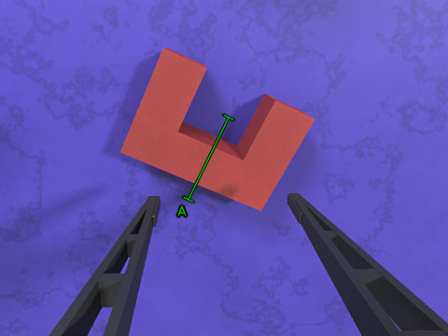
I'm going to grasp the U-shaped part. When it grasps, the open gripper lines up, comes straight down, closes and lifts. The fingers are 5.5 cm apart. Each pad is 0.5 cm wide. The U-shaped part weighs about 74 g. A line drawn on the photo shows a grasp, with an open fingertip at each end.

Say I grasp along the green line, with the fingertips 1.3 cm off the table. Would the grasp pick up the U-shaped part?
Yes.
